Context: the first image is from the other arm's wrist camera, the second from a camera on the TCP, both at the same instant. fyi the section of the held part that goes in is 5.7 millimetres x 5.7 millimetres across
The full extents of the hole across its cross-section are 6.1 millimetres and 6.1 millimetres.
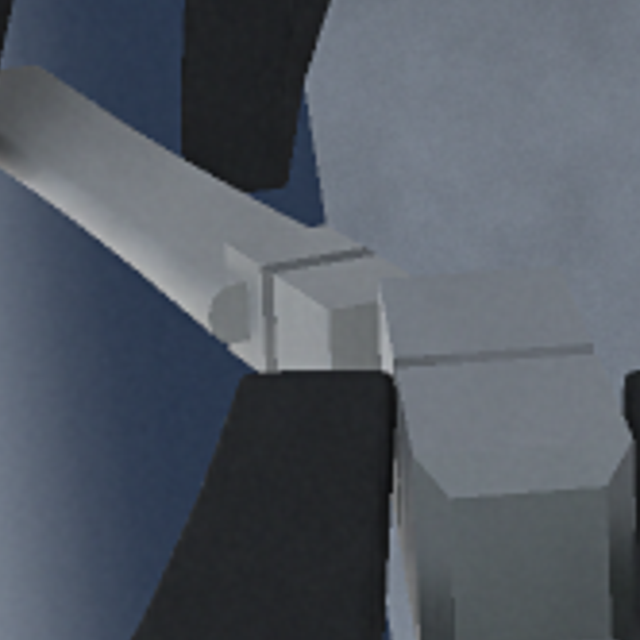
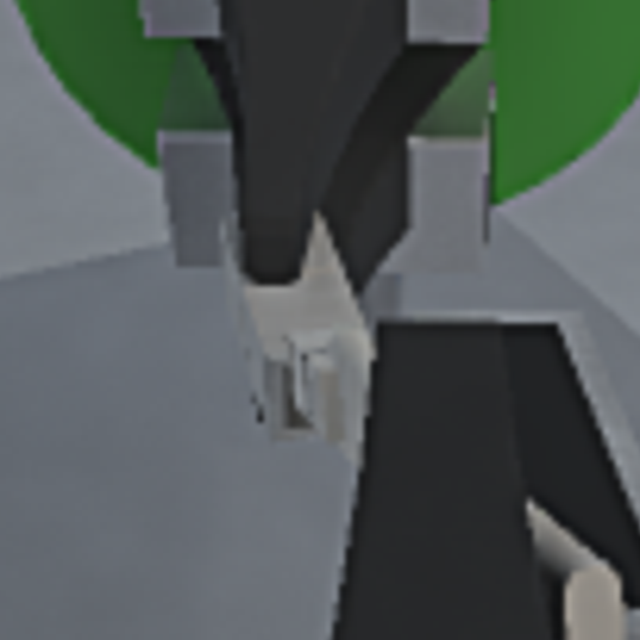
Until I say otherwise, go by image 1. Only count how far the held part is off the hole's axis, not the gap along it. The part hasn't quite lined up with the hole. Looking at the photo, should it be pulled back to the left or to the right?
It should be pulled back to the right.
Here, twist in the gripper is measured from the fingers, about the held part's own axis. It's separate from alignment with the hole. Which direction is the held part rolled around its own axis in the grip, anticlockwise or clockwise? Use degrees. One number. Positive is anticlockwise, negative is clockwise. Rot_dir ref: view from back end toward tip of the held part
-0.4
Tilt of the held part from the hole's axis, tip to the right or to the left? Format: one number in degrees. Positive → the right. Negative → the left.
20.5
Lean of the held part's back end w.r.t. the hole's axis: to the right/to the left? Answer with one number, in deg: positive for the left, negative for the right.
20.5
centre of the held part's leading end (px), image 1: (383, 356)
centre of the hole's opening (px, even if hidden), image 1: (471, 359)
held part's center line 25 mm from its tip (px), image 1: (202, 237)
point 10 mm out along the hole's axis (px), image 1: (452, 293)
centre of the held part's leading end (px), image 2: (324, 363)
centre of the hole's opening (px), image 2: (322, 395)
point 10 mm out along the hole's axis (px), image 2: (347, 466)
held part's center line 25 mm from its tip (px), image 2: (396, 440)
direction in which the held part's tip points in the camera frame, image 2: [-0.22, -0.28, 0.93]
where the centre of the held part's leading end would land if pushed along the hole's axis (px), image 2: (321, 353)
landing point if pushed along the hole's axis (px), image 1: (384, 366)
